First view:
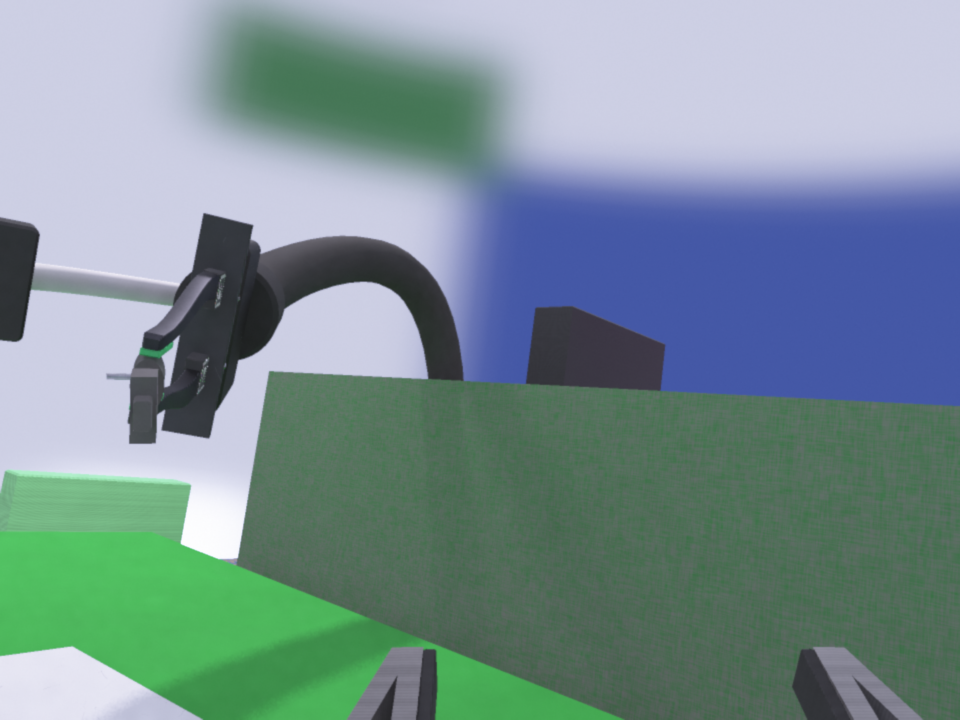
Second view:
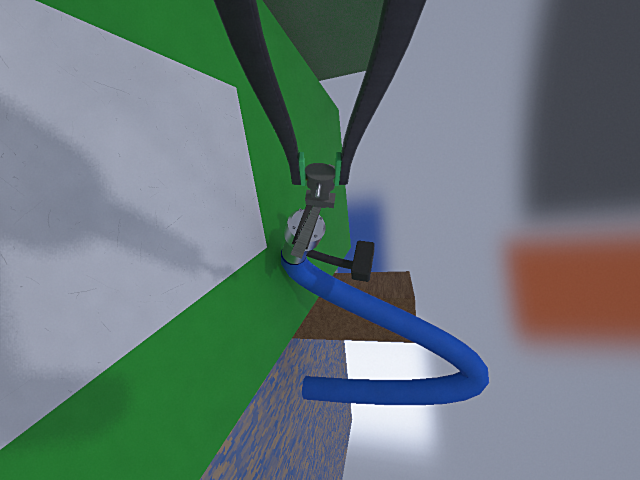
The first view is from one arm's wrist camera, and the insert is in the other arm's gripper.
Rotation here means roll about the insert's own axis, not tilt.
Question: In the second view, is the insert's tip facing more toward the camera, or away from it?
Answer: away
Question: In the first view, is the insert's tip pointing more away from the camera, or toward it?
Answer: toward
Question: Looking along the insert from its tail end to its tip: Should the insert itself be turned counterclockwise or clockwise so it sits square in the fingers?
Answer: counterclockwise
